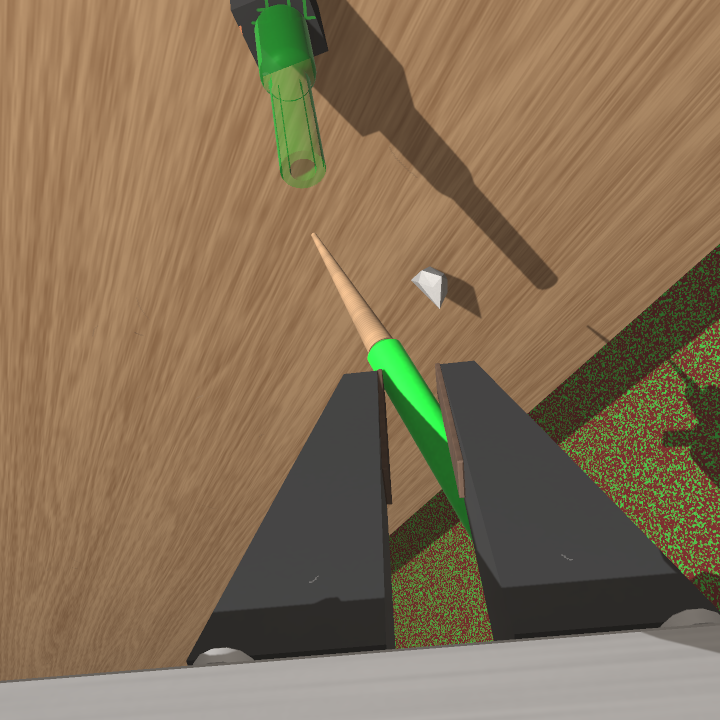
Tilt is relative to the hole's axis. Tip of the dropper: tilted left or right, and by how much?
Left by 16°
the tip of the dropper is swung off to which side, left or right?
left
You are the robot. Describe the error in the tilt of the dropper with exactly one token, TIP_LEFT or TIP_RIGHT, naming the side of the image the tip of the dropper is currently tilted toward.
TIP_LEFT
